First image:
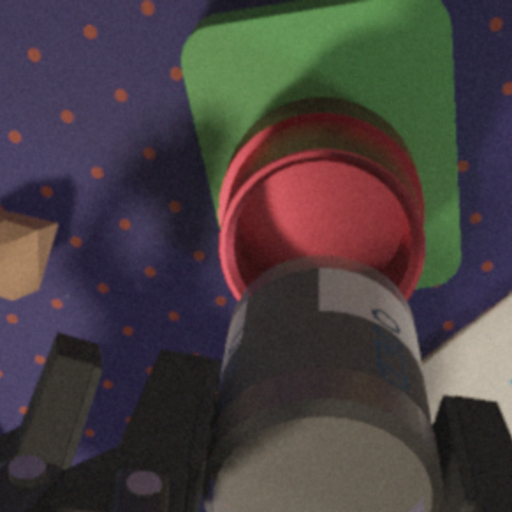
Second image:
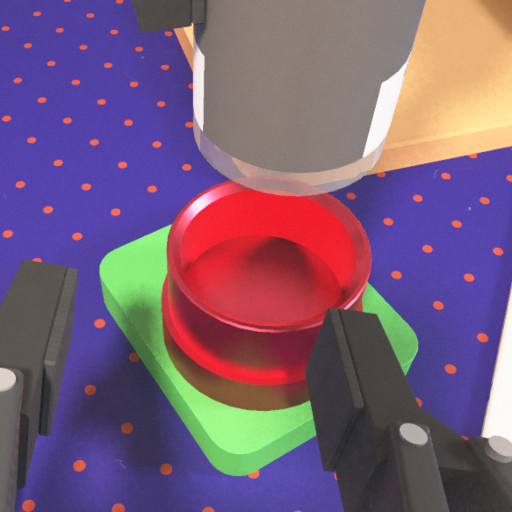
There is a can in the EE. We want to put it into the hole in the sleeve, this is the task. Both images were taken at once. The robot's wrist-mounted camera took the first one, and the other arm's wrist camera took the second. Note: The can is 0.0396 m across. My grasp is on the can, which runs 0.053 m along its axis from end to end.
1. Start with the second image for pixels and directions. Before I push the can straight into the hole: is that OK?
Yes. It's lined up and straight, so push it straight in.
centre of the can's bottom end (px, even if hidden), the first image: (322, 335)
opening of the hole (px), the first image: (322, 253)
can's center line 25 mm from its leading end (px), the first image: (322, 403)
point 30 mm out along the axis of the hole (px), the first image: (323, 313)
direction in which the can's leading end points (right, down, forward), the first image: [-0.01, -0.61, 0.79]
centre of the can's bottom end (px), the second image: (287, 135)
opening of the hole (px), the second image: (268, 246)
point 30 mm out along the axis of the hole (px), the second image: (281, 156)
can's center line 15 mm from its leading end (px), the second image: (296, 74)
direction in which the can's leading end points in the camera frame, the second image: [-0.01, 0.57, 0.82]
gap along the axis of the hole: 37 mm
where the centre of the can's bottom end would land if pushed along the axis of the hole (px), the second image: (270, 251)
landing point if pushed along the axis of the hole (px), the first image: (321, 259)
